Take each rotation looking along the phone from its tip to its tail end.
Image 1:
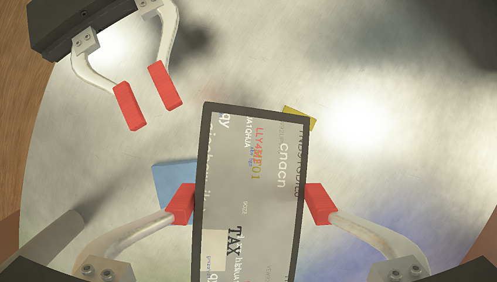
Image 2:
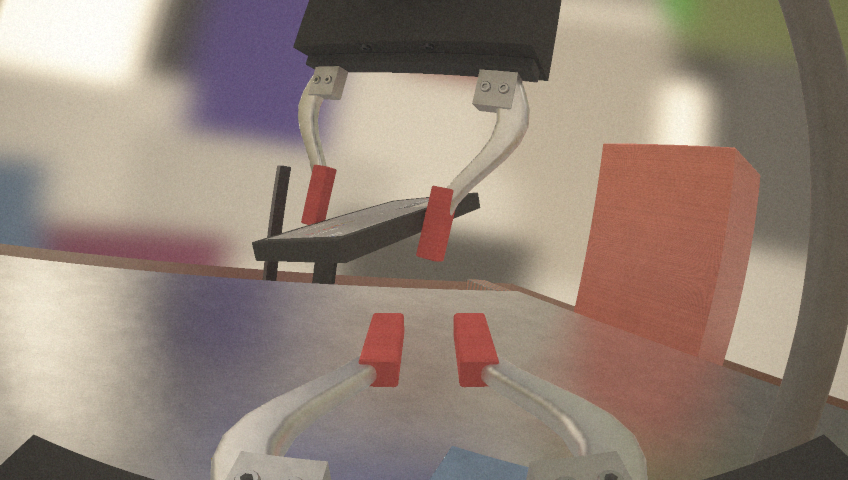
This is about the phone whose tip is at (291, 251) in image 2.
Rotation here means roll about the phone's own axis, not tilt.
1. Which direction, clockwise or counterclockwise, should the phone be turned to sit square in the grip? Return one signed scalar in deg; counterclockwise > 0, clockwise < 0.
-16
